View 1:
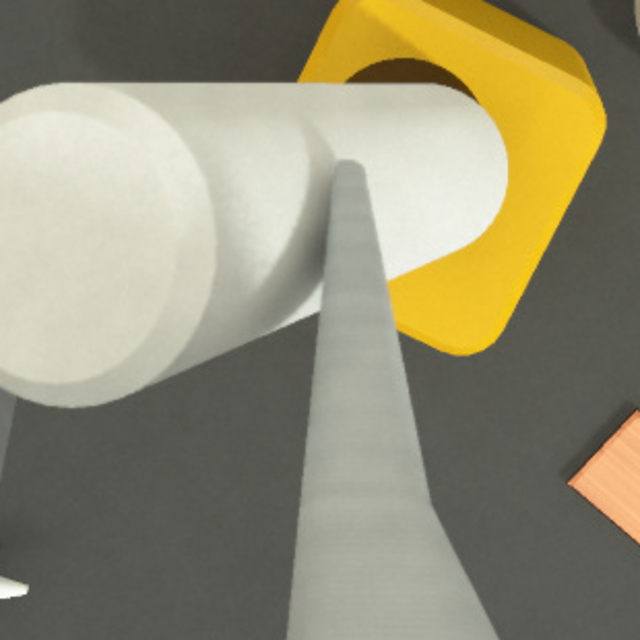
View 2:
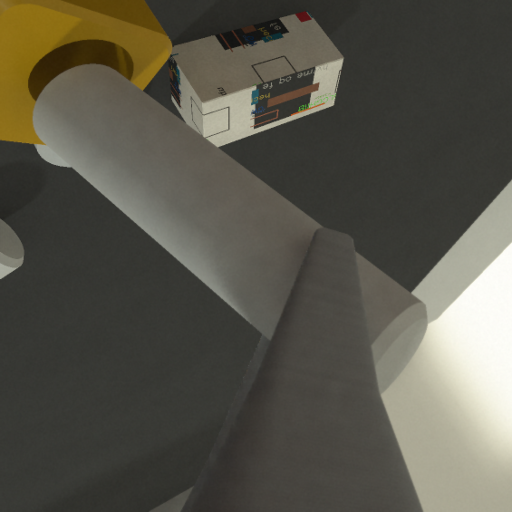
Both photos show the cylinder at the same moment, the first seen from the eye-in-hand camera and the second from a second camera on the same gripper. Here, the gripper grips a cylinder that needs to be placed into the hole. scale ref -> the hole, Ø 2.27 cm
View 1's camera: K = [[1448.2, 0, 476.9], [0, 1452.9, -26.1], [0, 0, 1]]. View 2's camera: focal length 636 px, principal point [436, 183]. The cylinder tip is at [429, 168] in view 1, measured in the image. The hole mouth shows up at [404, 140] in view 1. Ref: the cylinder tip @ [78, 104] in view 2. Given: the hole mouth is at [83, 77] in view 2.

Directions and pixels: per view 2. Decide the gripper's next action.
Swing the cylinder's back end 15° left and 9° away from the camera, pivoting on its tip. Shift the cylinder 3.7 mm right and 2.3 mm toward the camera. Then guide it straight in.
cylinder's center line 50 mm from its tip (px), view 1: [292, 196]
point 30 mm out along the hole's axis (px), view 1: [392, 201]
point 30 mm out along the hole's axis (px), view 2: [138, 174]
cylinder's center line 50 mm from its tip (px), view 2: [224, 222]
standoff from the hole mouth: 4.8 mm
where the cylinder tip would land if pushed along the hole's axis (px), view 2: [70, 89]
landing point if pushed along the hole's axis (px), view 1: [430, 159]
